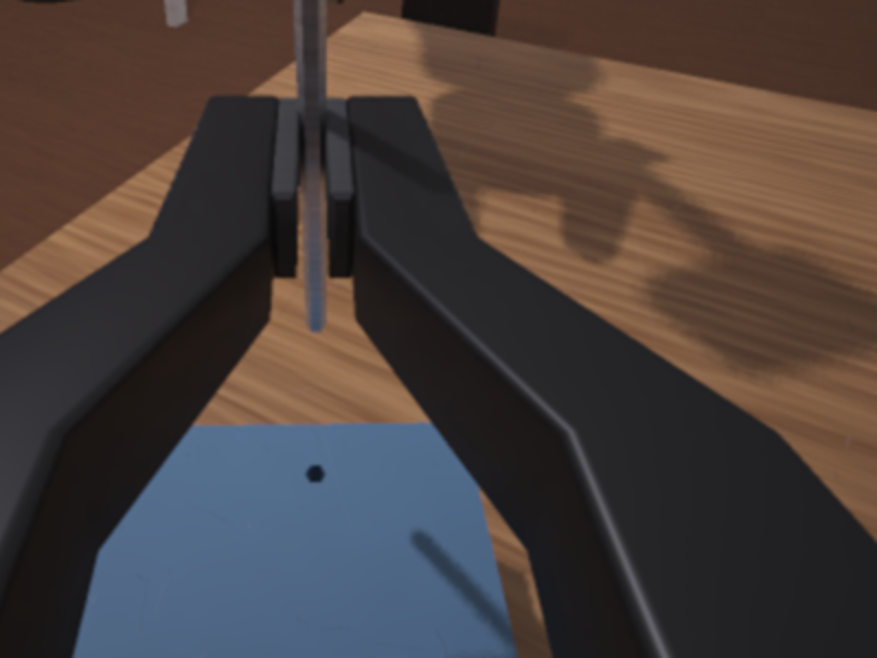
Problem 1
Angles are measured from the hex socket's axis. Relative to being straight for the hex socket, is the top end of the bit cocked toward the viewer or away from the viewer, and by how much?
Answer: Toward the viewer, 13.9°
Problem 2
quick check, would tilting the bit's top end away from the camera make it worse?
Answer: no
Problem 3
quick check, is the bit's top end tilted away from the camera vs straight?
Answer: no
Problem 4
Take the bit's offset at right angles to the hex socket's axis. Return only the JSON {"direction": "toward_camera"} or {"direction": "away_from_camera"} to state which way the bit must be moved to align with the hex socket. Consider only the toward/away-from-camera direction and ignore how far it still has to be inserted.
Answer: {"direction": "away_from_camera"}
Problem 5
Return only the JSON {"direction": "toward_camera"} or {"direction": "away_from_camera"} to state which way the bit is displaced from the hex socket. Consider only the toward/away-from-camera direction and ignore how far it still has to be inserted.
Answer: {"direction": "toward_camera"}
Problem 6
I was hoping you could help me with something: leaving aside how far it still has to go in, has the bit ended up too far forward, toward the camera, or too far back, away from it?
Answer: forward
